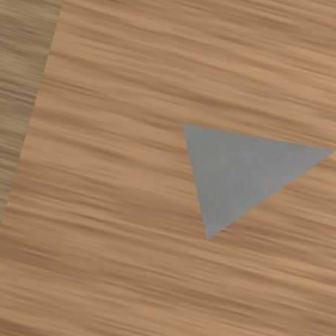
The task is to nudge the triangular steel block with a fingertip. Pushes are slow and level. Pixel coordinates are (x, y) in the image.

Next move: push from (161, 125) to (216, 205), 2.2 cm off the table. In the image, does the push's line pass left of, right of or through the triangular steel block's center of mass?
Left of it

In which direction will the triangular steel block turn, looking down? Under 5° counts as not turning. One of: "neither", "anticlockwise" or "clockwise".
anticlockwise
